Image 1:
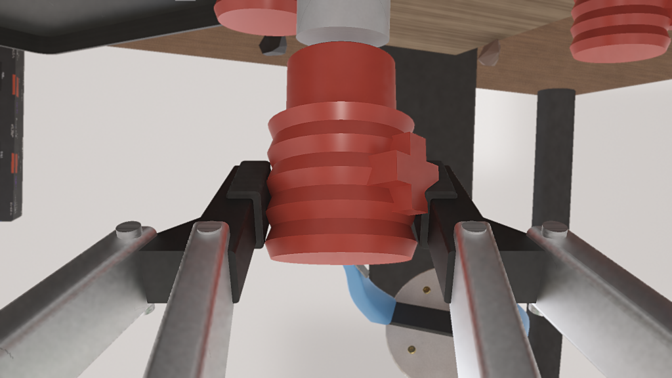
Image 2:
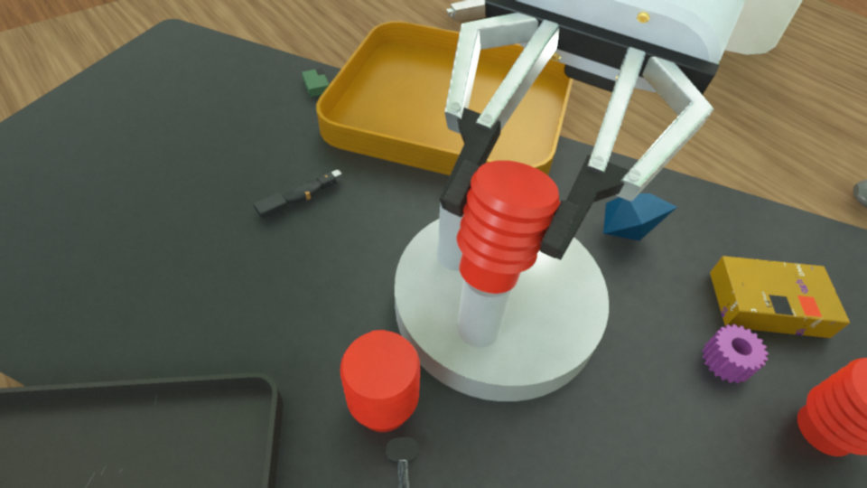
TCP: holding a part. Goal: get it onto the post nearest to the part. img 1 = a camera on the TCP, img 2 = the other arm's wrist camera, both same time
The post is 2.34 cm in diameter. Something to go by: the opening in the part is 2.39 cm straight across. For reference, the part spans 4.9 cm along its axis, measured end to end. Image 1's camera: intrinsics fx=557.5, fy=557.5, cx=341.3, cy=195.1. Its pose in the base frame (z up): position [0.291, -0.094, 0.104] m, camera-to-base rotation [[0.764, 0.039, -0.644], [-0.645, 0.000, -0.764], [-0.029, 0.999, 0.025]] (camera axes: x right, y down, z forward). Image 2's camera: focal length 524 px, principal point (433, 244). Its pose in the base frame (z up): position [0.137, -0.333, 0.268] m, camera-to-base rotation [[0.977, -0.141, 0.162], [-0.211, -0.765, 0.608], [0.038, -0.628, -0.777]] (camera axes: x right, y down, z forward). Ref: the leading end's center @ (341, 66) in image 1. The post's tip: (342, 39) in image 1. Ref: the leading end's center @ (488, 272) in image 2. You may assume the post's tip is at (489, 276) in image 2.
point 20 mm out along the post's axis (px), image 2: (494, 250)
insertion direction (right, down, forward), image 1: [0.03, -1.00, -0.03]
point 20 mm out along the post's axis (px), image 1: (340, 119)
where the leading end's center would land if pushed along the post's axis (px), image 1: (341, 41)
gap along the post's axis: 6.2 mm
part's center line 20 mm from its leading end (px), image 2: (499, 238)

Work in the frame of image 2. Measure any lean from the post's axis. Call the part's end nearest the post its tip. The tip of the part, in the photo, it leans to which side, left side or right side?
left

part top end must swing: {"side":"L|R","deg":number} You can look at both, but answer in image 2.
{"side":"L","deg":5}

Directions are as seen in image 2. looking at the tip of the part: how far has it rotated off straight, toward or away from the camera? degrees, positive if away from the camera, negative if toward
-12°

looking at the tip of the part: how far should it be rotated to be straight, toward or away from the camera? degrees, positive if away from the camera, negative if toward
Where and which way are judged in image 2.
+12°

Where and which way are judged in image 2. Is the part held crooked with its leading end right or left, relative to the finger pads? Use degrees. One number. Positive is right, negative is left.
0
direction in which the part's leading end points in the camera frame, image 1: [0.00, -0.98, 0.20]

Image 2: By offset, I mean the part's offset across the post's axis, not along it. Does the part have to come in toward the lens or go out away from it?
out

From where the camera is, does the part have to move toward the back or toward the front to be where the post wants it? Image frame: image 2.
back
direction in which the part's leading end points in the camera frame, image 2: [-0.17, 0.75, 0.63]
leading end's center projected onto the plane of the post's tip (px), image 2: (486, 279)

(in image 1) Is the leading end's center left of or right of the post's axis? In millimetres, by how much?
0.2 mm left
